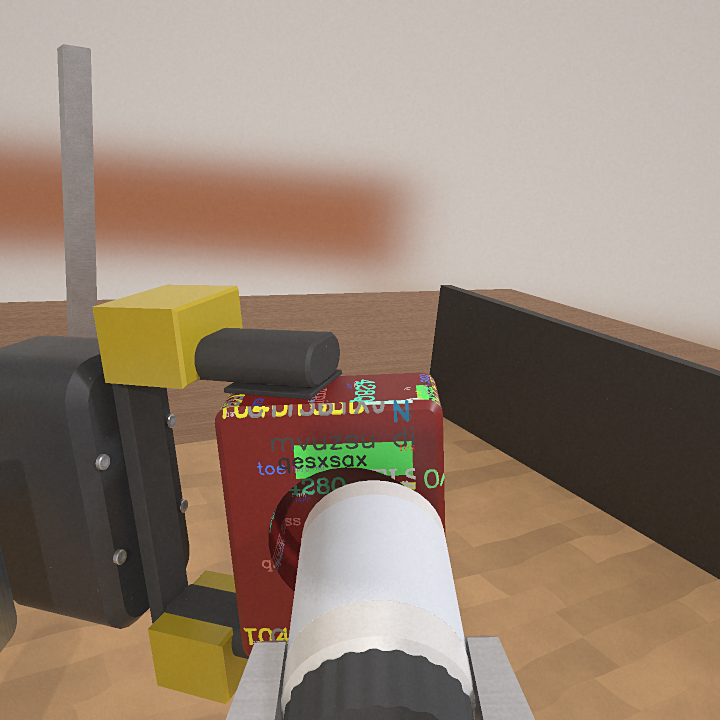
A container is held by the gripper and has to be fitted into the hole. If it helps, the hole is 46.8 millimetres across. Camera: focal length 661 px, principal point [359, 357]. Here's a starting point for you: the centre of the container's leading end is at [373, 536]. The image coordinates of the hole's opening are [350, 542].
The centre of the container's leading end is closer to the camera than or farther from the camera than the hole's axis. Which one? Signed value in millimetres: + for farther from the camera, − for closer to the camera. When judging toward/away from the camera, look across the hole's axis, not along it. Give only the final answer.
-5

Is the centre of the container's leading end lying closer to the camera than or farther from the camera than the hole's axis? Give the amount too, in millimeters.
closer, 5 mm

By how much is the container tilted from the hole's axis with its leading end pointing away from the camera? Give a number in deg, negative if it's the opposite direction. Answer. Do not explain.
-5.8

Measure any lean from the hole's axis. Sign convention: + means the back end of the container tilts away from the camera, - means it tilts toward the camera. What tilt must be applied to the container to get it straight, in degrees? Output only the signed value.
-5.8

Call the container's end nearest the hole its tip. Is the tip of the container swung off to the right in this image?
No.

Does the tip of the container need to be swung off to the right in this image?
Yes.

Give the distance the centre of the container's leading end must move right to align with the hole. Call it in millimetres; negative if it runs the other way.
-6

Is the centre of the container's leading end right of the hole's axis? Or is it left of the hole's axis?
right
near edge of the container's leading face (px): [376, 482]
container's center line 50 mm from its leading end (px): [377, 690]
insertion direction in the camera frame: [0.03, -0.28, 0.96]
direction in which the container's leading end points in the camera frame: [0.00, -0.38, 0.92]
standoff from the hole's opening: 4 mm
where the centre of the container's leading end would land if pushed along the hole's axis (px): [373, 528]
